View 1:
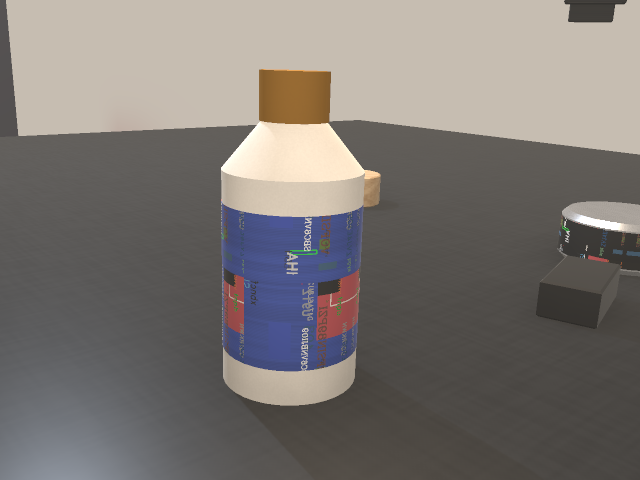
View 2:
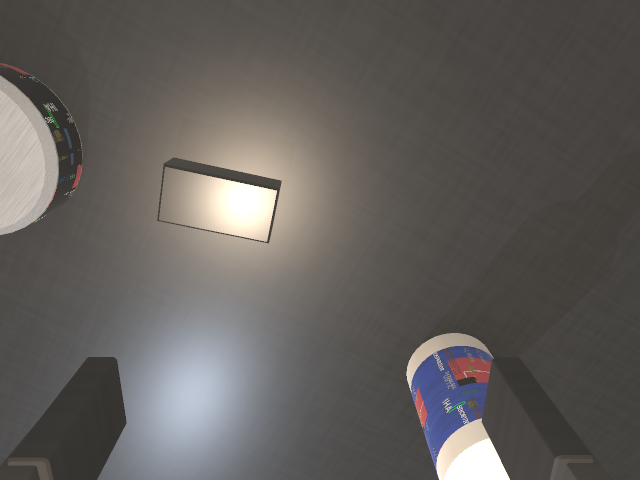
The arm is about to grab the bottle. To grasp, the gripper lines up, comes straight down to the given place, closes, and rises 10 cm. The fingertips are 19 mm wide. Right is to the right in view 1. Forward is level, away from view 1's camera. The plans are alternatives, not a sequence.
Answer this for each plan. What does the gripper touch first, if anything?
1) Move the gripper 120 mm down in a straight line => Nothing
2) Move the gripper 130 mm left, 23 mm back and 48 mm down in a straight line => The bottle
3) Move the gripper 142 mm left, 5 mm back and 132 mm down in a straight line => The bottle
